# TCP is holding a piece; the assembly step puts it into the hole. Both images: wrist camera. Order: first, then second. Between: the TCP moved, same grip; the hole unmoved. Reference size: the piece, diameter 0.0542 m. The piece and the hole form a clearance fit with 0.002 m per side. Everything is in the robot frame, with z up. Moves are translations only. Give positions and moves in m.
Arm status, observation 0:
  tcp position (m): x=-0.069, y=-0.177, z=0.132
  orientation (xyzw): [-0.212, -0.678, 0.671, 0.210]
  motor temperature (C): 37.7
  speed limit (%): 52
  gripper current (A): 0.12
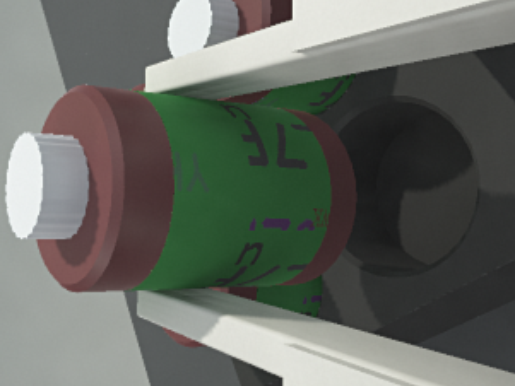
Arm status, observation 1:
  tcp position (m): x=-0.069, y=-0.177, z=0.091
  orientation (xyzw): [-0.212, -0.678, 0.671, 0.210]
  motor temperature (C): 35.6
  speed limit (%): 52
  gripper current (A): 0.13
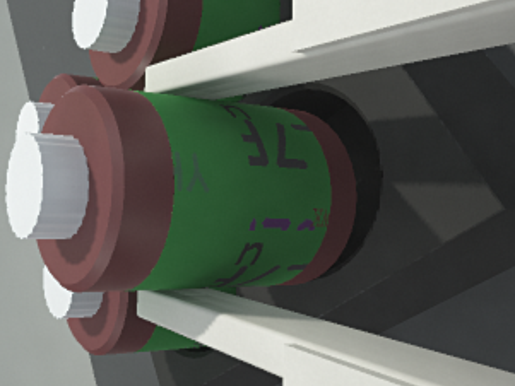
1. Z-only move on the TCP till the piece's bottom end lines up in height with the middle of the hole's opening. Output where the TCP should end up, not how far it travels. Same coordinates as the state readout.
x=-0.069, y=-0.177, z=0.088
